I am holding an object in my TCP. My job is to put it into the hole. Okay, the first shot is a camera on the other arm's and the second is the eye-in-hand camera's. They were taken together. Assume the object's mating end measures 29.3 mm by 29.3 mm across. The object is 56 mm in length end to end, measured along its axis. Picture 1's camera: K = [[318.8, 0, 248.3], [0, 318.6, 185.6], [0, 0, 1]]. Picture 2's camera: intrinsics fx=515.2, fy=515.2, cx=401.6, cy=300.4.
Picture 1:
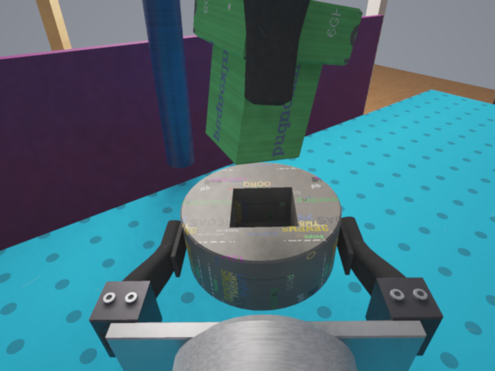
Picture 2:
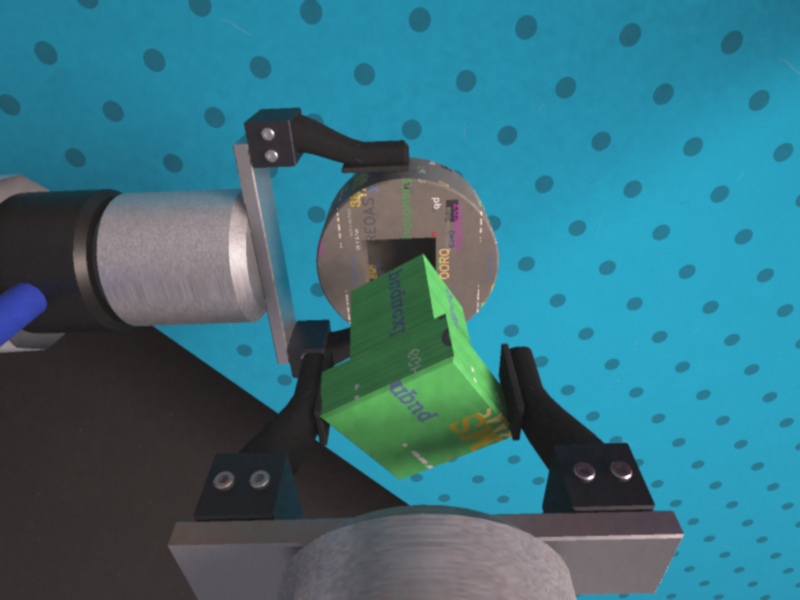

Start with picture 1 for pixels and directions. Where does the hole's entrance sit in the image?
(263, 205)
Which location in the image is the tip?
(250, 146)
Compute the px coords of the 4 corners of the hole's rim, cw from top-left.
(233, 188), (291, 187), (298, 226), (229, 227)
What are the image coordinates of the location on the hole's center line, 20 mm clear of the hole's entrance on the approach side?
(262, 169)
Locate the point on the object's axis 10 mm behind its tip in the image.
(254, 123)
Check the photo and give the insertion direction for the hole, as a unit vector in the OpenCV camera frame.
[0.04, 0.82, 0.57]
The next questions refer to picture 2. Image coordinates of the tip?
(407, 298)
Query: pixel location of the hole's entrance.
(400, 271)
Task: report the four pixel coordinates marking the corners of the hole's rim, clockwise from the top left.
(361, 240), (435, 237), (436, 301), (367, 303)
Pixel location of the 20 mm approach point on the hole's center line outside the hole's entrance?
(400, 296)
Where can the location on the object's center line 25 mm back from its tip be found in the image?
(413, 348)
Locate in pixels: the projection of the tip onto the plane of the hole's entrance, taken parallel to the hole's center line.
(406, 261)
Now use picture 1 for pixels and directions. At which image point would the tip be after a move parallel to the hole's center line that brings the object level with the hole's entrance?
(253, 202)
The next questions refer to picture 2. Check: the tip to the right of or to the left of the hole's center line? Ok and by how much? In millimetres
2.6 mm right
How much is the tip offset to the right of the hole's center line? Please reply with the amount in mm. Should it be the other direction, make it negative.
+2.6
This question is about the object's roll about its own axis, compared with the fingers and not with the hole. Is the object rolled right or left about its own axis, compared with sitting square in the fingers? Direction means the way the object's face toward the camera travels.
left
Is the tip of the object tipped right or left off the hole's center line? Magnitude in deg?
4° left
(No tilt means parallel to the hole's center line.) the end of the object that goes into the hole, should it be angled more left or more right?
right
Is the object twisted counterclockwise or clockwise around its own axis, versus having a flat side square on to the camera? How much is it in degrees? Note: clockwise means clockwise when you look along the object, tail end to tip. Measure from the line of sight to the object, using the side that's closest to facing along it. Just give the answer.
26° counterclockwise
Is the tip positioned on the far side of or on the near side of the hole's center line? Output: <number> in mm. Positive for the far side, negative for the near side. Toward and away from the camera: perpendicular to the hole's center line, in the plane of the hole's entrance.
-4.7
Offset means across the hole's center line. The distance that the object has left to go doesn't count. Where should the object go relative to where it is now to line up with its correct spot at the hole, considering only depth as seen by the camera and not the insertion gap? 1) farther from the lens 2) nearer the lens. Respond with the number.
1
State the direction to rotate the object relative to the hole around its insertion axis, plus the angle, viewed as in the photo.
clockwise, 29°
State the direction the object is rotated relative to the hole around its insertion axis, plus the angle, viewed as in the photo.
counterclockwise, 29°
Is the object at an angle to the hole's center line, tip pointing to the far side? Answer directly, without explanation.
no
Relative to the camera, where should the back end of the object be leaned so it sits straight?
Toward the camera
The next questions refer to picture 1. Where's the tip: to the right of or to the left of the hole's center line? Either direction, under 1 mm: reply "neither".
left
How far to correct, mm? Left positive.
-4.6 mm
